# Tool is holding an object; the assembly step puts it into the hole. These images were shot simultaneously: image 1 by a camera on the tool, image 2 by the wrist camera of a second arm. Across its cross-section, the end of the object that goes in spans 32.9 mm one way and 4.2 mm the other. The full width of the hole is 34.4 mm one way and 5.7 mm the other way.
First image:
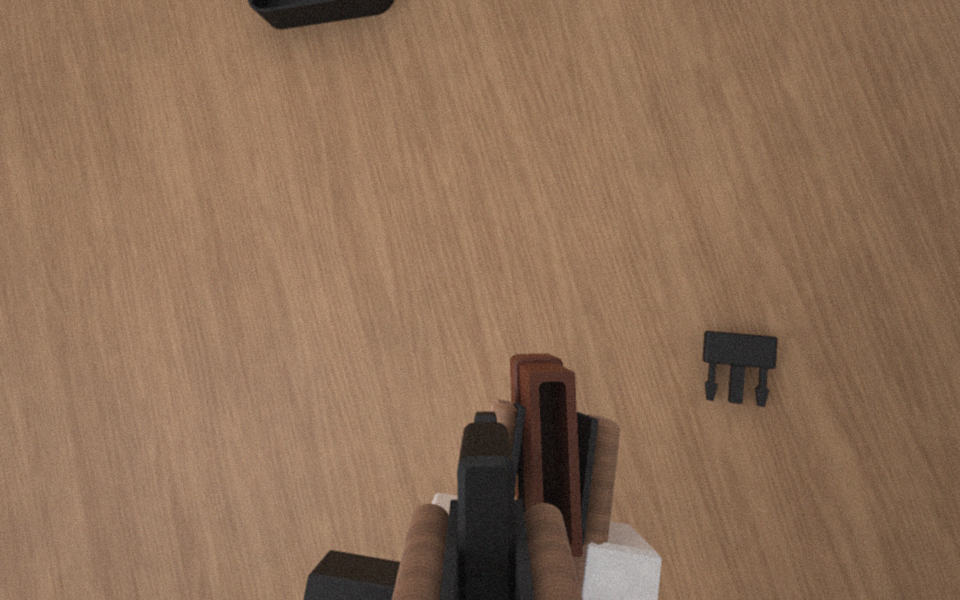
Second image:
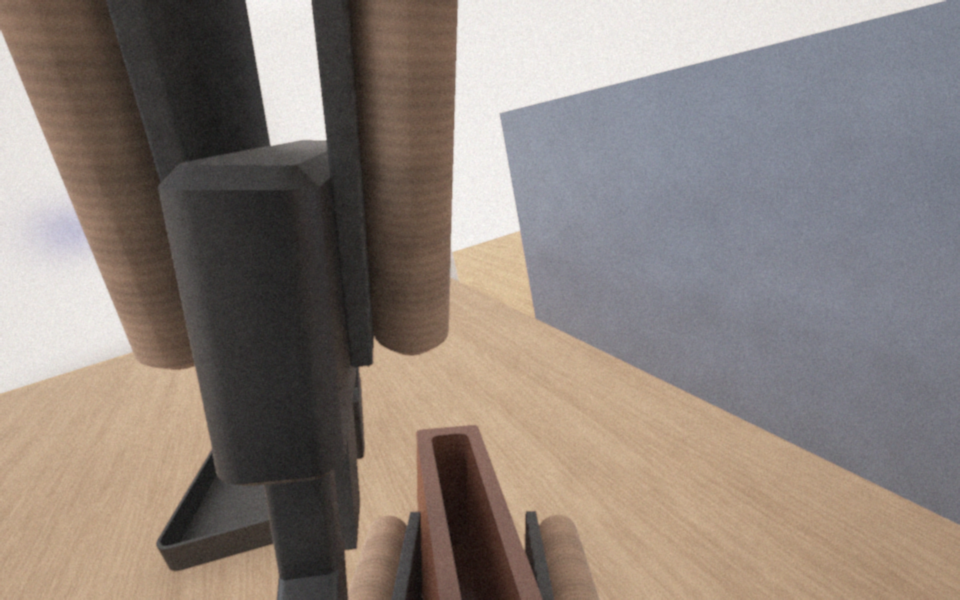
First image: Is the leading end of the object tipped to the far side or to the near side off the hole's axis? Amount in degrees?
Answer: Near side, 3.0 degrees
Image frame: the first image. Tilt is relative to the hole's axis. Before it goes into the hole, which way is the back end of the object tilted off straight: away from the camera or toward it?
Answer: The back end is tilted 3.0° away from the camera.
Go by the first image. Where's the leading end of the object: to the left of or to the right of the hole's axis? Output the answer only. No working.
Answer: Left
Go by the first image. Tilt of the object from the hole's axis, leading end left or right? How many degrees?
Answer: Right, 1.6 degrees
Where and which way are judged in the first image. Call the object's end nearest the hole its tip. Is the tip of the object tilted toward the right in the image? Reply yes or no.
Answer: yes
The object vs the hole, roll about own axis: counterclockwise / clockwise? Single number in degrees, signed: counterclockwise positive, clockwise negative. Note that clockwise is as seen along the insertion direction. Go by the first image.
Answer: -1.4
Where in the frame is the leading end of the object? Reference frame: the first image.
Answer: (486, 483)
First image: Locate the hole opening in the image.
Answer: (555, 463)
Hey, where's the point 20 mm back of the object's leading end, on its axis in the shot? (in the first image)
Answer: (486, 531)
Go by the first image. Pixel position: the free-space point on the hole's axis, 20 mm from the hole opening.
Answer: (574, 498)
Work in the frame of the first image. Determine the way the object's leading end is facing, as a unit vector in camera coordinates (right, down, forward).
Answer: [0.01, -0.01, 1.00]
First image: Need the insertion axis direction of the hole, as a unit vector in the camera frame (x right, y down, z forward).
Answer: [0.00, 0.05, 1.00]
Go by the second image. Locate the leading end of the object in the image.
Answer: (339, 530)
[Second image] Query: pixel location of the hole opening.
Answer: (468, 512)
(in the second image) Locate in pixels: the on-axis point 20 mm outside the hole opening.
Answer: (472, 359)
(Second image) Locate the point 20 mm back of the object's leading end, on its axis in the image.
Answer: (322, 364)
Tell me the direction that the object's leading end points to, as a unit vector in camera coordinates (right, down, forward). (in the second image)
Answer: [-0.02, 0.94, 0.34]
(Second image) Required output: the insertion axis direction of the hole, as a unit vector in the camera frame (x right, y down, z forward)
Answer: [-0.02, 0.96, 0.29]
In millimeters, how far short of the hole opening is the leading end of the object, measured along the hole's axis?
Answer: 2.3 mm
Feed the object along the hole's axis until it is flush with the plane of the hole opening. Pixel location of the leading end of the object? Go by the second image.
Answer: (340, 547)
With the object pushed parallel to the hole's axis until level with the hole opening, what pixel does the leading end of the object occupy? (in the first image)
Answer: (485, 479)
